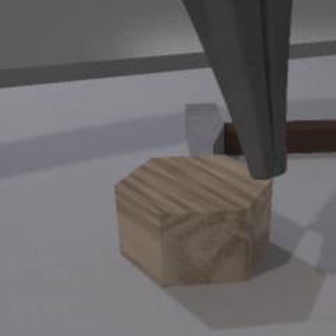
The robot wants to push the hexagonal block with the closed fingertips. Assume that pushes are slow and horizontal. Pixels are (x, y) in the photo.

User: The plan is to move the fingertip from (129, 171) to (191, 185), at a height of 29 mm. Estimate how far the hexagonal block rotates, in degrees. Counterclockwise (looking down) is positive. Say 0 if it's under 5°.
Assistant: -16
